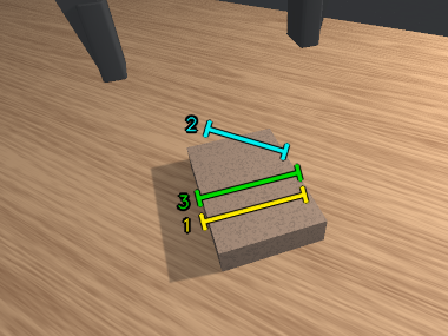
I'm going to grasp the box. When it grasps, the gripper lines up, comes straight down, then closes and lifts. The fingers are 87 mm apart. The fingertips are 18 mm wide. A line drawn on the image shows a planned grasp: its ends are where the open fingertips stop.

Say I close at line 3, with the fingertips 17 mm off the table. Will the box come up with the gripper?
Yes
